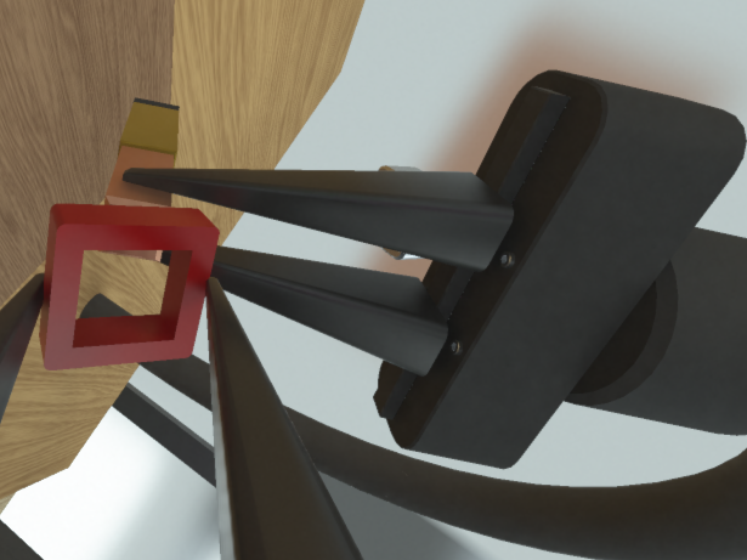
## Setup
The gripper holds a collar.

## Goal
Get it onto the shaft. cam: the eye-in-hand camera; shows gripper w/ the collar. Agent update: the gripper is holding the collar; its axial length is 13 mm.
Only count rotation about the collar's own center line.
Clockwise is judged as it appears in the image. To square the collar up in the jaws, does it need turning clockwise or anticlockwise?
Anticlockwise
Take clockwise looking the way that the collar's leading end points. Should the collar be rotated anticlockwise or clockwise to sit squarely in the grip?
Anticlockwise
